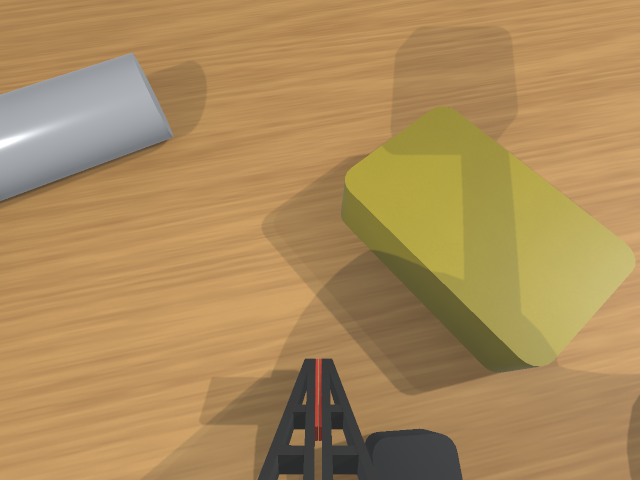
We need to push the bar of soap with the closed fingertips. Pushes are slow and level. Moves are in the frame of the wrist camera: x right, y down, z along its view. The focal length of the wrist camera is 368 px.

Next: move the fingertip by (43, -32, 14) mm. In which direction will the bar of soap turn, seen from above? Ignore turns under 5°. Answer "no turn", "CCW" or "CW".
no turn
